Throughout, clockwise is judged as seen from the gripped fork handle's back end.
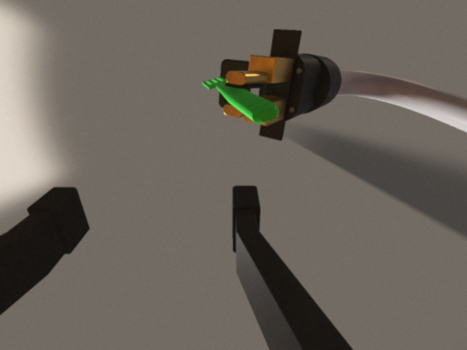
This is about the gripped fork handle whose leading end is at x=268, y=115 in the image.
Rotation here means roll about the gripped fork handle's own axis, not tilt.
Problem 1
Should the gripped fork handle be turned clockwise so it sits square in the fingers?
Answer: no

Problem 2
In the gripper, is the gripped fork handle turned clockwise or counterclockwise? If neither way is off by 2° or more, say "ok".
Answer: clockwise
